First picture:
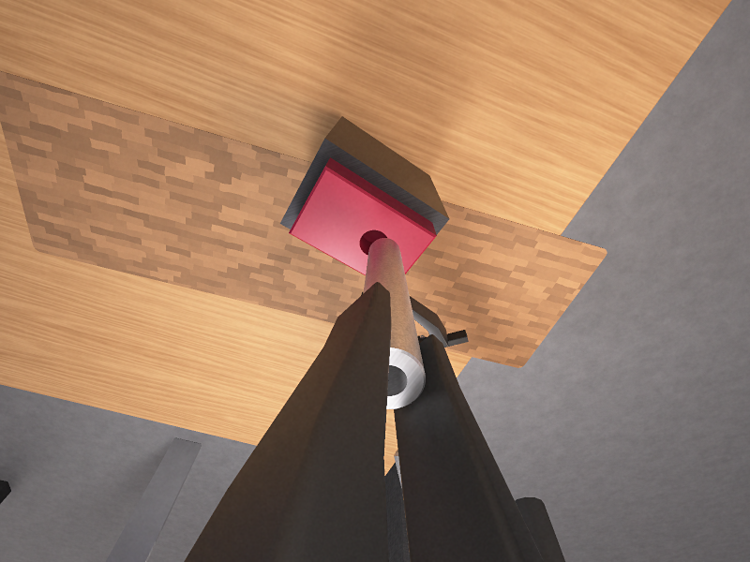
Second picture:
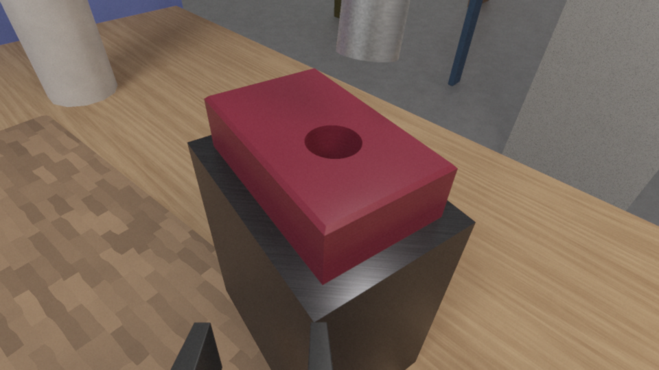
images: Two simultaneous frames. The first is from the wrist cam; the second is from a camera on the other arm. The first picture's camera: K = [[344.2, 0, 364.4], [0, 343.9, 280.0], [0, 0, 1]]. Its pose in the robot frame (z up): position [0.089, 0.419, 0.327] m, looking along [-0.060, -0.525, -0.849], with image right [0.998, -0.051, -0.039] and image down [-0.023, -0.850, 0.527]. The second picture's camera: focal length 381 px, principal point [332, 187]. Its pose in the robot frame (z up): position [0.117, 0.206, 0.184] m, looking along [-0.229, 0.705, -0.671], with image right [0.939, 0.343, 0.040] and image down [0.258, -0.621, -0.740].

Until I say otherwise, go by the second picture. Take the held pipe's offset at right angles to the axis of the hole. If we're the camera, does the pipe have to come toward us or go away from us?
toward us
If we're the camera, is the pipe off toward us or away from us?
away from us
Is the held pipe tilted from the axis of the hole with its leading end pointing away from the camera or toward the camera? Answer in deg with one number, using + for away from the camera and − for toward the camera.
-11
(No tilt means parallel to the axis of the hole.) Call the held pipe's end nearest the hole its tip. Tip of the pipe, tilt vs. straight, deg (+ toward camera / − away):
11°
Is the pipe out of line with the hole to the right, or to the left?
right
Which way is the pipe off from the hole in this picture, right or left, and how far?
Right, 9.0 mm
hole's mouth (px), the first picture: [374, 243]
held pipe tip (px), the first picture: [384, 253]
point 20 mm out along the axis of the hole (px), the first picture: [373, 256]
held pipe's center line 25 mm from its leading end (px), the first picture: [384, 265]
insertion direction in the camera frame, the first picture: [0.04, -0.53, 0.85]
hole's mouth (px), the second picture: [333, 141]
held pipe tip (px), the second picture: [367, 54]
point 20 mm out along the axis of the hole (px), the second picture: [336, 90]
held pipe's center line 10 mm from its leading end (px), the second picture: [372, 20]
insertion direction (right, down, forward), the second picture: [-0.04, 0.74, 0.67]
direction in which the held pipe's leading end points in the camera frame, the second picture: [-0.11, 0.85, 0.51]
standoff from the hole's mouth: 30.4 mm
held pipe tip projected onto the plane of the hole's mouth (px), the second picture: [358, 134]
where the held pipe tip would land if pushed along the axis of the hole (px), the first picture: [384, 233]
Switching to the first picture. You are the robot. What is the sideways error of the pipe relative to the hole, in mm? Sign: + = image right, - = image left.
+6.9 mm
